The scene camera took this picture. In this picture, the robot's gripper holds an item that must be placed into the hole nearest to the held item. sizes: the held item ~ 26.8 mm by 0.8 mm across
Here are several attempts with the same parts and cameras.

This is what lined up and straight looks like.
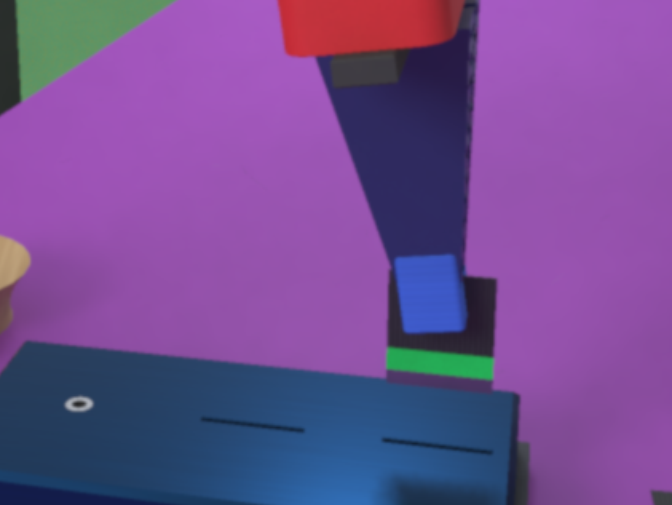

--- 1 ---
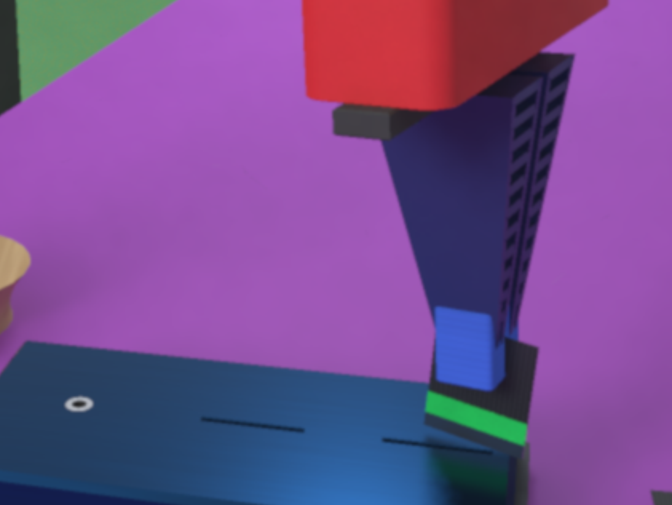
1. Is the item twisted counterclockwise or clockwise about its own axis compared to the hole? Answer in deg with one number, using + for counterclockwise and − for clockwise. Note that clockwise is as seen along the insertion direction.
-17.7

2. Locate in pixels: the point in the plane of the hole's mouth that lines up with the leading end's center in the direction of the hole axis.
(472, 445)

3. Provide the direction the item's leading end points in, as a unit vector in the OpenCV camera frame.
[-0.05, 0.95, 0.30]

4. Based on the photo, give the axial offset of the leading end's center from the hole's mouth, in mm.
1.2 mm

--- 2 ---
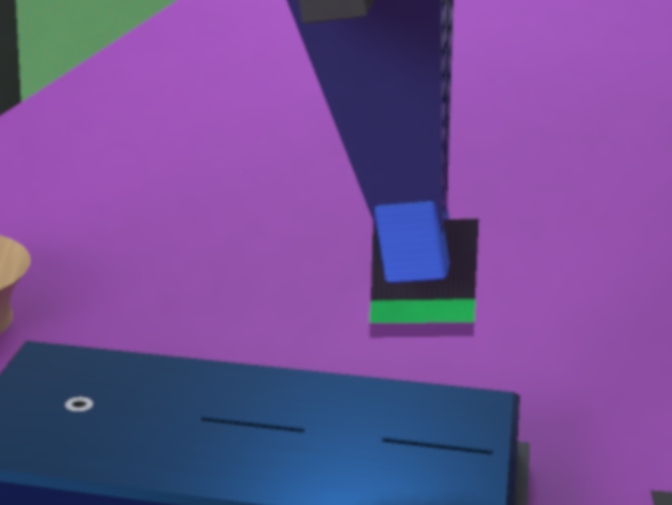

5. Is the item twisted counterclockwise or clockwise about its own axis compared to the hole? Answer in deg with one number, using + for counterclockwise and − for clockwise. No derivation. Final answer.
+16.5

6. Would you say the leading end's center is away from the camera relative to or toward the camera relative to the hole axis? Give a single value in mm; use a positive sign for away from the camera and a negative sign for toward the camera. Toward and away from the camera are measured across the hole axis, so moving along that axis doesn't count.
+2.6

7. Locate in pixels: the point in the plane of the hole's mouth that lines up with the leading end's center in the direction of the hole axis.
(418, 439)

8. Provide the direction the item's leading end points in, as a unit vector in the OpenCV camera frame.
[0.01, 0.97, 0.23]

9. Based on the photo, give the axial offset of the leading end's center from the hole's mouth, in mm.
29.6 mm

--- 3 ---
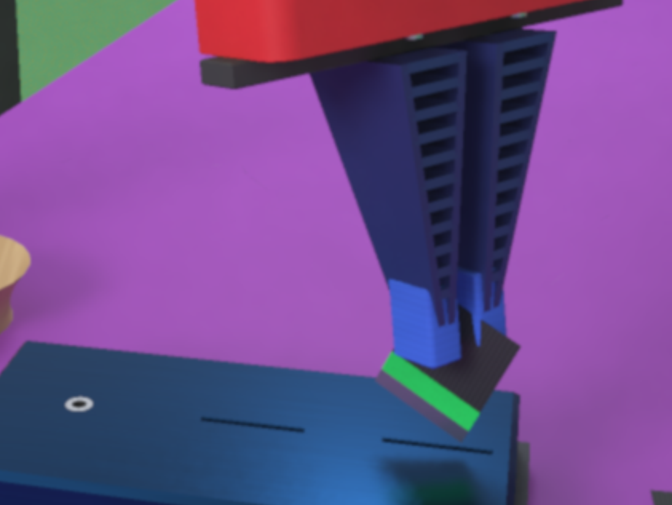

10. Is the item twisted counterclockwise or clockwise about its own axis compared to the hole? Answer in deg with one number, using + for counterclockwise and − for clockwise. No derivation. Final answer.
-16.5

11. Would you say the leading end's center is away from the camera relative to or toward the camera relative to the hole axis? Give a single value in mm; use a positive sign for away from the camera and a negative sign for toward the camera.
+1.7

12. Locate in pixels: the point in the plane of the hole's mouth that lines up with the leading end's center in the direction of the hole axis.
(417, 441)

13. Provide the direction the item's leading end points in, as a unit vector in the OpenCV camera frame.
[-0.39, 0.85, 0.37]

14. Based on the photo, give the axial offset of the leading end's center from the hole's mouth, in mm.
8.8 mm

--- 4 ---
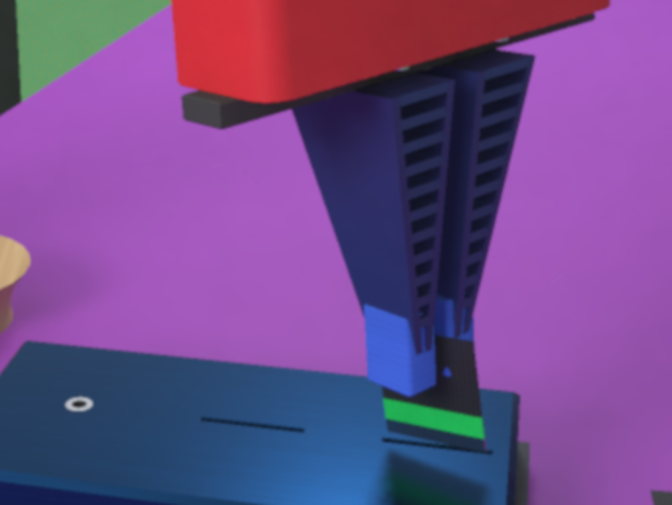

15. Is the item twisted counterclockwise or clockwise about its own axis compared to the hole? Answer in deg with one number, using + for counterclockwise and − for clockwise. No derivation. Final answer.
-19.0

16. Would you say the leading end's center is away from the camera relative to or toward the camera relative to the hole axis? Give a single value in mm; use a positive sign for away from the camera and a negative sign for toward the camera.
-5.7

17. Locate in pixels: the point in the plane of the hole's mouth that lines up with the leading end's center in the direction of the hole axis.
(435, 457)

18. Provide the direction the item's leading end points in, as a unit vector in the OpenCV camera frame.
[0.17, 0.93, 0.33]

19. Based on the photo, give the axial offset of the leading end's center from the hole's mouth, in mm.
4.7 mm

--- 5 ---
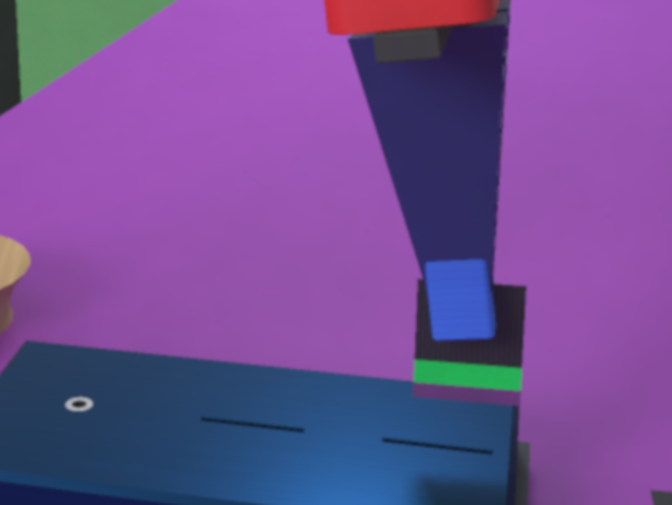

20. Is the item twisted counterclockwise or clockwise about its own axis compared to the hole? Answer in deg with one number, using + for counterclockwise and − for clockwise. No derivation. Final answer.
+3.8

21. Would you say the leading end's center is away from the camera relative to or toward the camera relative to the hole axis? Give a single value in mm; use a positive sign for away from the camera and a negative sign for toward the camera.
-0.5

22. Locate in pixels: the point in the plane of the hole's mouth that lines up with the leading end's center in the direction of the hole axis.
(464, 449)

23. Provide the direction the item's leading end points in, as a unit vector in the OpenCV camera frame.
[0.00, 0.98, 0.18]

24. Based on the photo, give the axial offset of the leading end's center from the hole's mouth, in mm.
14.0 mm

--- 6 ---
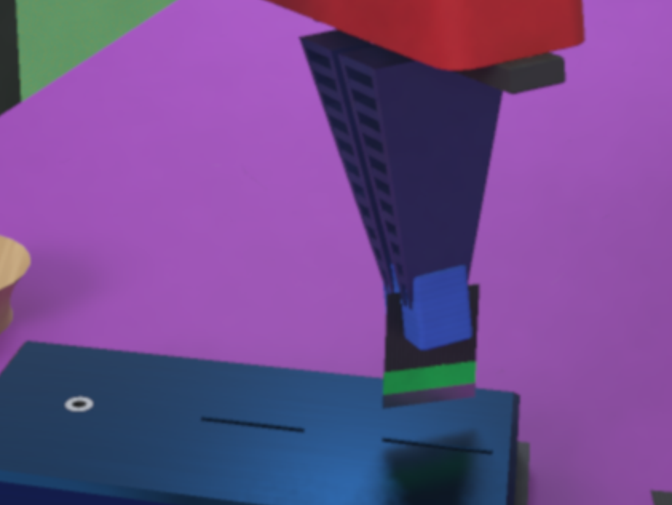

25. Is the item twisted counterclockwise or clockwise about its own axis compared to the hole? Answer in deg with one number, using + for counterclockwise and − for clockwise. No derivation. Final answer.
+32.3

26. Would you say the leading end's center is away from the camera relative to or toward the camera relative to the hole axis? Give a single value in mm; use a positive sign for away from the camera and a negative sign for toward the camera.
+9.9

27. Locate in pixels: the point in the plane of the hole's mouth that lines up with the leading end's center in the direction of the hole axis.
(428, 425)

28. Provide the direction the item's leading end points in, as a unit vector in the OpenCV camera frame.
[0.00, 0.98, 0.20]

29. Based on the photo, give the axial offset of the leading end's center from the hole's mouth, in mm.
7.0 mm

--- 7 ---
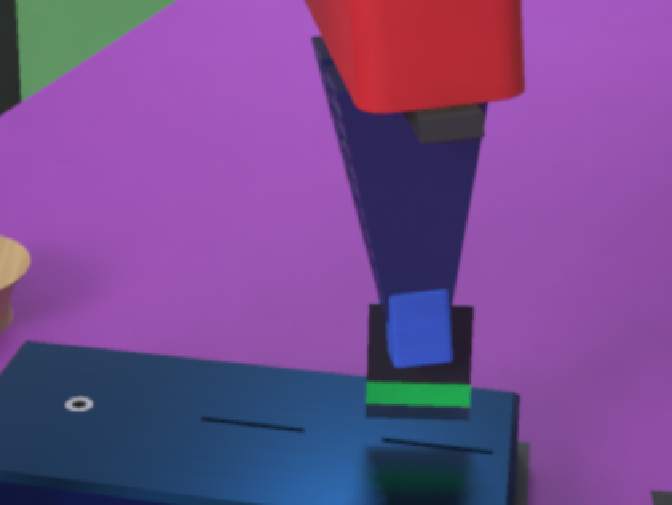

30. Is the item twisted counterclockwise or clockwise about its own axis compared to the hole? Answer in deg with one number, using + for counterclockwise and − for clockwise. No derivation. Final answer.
+11.0

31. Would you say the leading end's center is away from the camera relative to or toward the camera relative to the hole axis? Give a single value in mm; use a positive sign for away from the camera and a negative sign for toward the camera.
+3.7

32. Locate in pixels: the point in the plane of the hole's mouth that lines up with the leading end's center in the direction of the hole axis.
(416, 437)

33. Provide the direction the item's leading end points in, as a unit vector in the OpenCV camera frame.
[0.01, 0.98, 0.22]

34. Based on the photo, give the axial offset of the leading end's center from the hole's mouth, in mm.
5.4 mm
